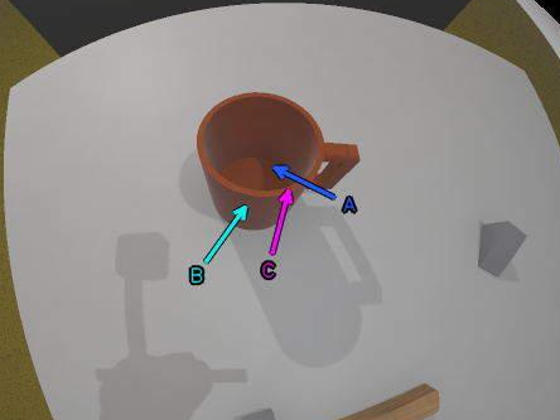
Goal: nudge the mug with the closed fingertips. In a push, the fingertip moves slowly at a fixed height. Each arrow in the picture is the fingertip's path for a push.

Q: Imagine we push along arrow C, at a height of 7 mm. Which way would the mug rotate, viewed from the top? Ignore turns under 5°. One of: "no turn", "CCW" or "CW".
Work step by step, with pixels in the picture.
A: The push goes from [272, 253] to [288, 191].
In the picture, it goes mostly up.
The center of mass is at [264, 173]. Projected to the push's height, it's at [260, 188].
The push's line passes right of the center of mass.
Pushing up, right of the center of mass, turns it counterclockwise.
Answer: CCW
